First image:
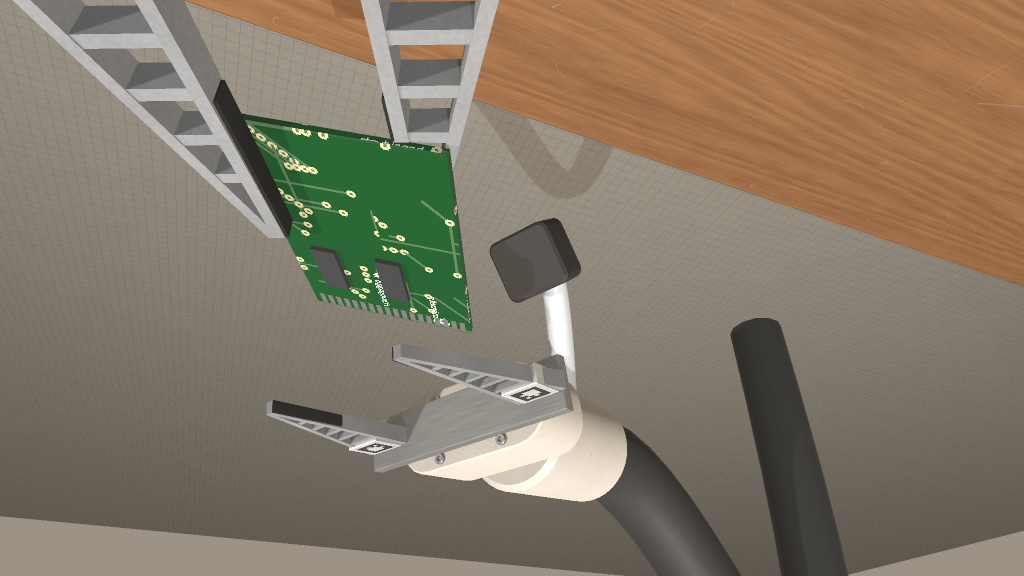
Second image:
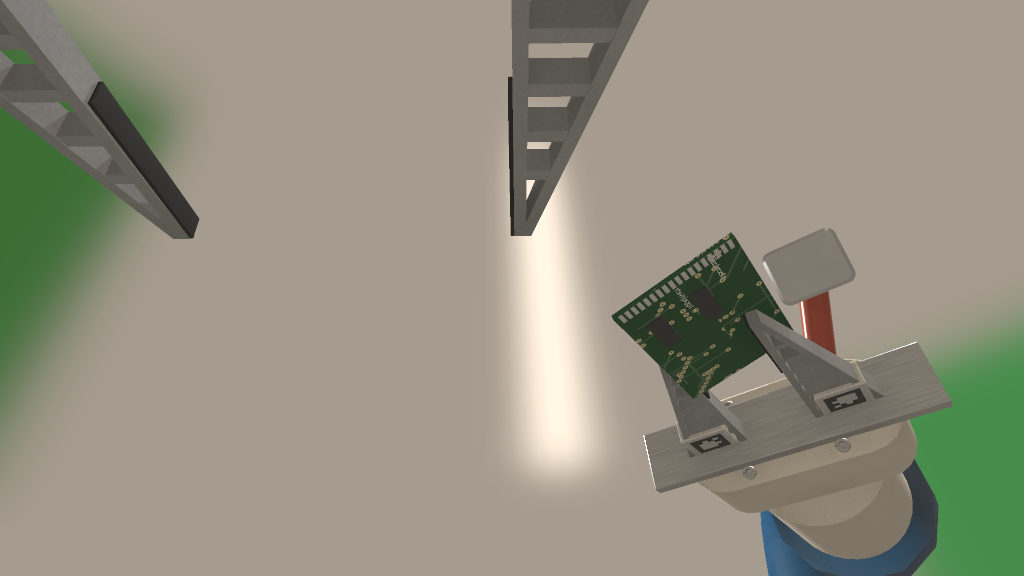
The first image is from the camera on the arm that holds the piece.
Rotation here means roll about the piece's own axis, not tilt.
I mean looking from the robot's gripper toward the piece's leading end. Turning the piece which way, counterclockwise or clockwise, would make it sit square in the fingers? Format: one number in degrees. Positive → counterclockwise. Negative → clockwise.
+14
